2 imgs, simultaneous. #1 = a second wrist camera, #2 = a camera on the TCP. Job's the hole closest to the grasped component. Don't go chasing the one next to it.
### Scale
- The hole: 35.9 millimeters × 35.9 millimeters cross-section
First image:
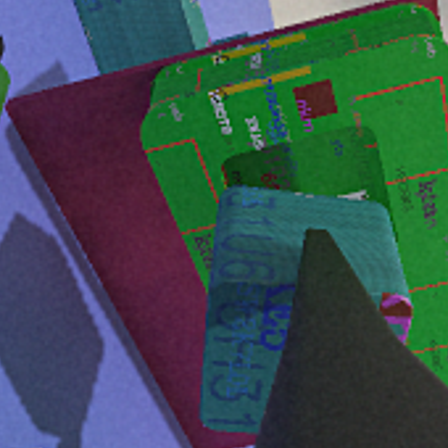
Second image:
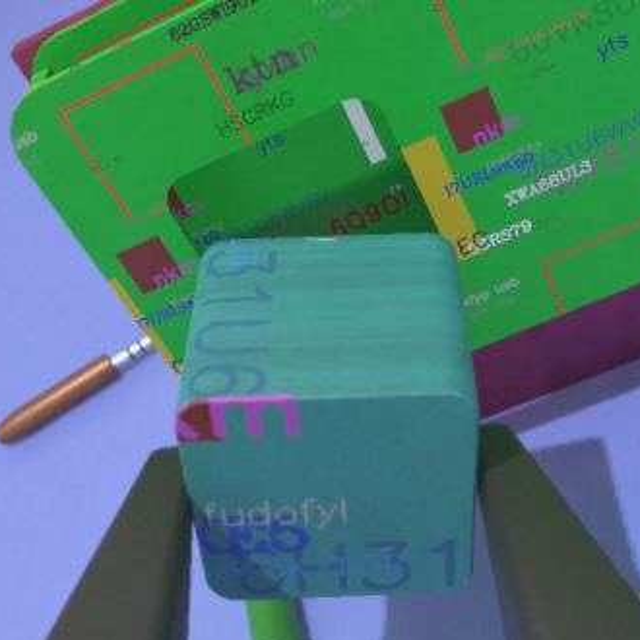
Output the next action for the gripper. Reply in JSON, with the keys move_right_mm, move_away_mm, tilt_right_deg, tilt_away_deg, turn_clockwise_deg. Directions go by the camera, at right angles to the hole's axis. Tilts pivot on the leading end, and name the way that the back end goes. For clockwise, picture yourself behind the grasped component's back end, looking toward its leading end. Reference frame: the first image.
{"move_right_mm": 4.9, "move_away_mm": -0.7, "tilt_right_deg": 1, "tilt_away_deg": 3, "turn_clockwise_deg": -22}
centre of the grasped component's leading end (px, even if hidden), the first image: (296, 266)
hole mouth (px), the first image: (312, 208)
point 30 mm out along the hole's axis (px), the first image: (321, 284)
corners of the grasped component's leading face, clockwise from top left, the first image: (221, 184), (390, 204), (360, 336), (210, 322)
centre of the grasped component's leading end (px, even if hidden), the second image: (334, 340)
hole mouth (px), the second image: (315, 236)
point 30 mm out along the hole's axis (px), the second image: (323, 347)
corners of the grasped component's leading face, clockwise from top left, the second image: (200, 241), (455, 233), (450, 425), (230, 432)
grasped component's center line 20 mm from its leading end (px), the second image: (334, 431)
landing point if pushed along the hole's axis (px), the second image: (328, 261)
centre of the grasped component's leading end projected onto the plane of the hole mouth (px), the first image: (292, 212)
